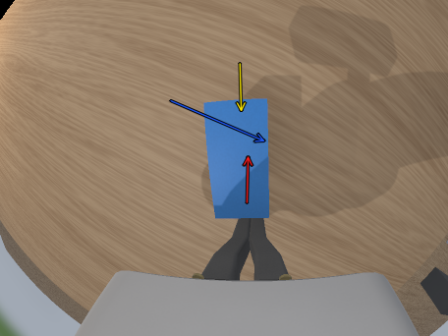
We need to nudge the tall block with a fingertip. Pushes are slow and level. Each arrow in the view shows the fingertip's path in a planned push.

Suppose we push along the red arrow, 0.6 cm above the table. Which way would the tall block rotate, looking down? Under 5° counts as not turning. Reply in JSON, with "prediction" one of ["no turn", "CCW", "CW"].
{"prediction": "no turn"}
